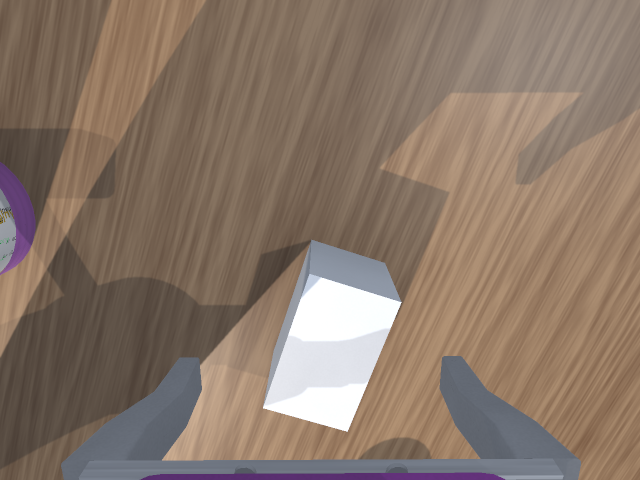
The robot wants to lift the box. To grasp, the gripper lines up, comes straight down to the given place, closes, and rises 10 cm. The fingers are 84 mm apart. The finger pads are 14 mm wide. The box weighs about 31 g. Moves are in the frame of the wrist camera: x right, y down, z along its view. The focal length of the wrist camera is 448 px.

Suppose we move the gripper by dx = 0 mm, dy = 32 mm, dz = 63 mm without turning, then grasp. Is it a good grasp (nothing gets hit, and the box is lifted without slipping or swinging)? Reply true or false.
false
